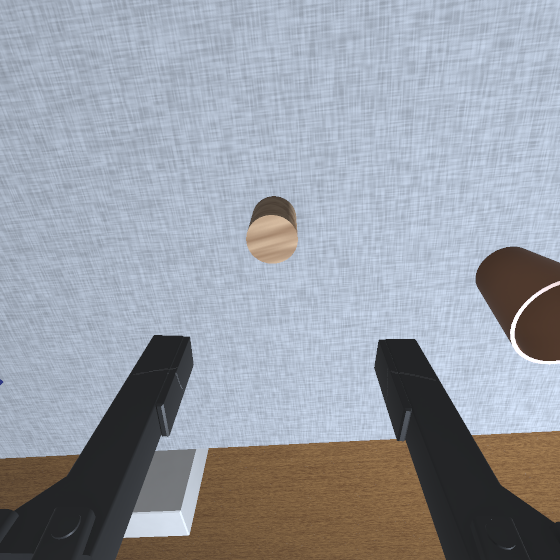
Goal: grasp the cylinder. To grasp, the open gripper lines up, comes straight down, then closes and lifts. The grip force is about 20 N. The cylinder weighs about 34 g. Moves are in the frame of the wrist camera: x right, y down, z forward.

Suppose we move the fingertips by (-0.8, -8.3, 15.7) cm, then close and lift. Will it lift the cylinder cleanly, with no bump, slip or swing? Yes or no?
No

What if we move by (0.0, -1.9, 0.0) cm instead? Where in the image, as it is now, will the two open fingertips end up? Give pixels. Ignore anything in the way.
(192, 291) and (376, 293)
